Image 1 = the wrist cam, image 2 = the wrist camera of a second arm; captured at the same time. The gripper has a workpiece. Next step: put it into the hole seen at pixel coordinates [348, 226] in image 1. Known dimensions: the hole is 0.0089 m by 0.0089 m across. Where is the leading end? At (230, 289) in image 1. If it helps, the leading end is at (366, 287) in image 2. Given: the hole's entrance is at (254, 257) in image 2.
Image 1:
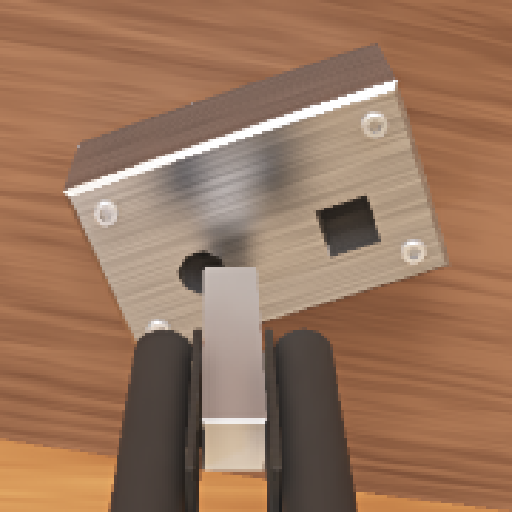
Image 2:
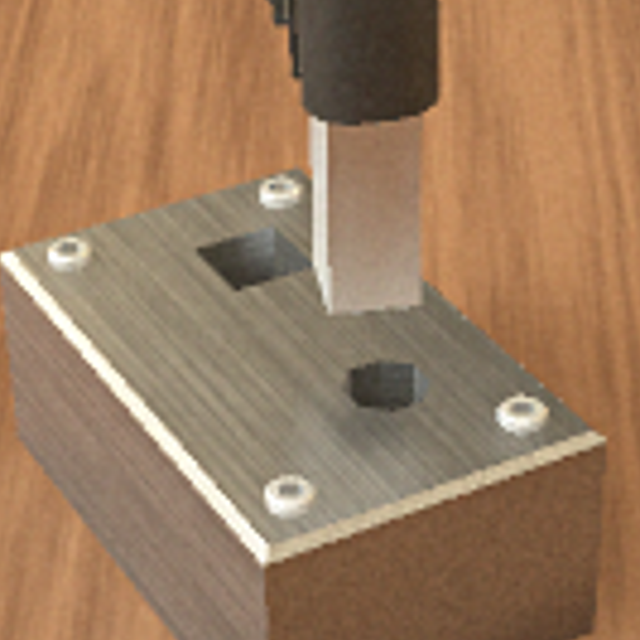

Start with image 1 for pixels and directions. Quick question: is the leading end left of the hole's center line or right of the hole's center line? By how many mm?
left, 20 mm

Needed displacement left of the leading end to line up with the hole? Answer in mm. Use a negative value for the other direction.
-20

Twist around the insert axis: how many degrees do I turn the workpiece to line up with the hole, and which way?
19°, counterclockwise

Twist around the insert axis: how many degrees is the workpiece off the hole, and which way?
19°, clockwise

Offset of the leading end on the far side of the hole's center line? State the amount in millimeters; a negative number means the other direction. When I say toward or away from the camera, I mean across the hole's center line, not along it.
+5

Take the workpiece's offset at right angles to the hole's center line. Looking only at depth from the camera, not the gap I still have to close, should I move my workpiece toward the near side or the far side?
Toward the near side.

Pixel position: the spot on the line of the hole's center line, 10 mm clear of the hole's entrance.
(355, 254)

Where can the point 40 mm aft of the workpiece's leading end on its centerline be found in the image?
(234, 437)

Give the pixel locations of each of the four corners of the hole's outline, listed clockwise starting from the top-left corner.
(314, 211), (366, 194), (381, 241), (330, 257)

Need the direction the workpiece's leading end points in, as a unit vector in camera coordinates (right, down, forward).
[-0.01, -0.51, 0.86]

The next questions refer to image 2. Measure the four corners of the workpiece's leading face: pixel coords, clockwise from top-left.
(313, 268), (401, 259), (420, 307), (329, 317)

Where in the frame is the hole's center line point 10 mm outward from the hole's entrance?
(251, 168)

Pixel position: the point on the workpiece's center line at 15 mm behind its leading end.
(365, 140)

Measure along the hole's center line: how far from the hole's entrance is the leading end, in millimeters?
8 mm

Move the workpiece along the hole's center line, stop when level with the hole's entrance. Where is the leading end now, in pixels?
(366, 358)

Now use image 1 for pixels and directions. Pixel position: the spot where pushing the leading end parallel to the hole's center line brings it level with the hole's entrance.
(229, 267)
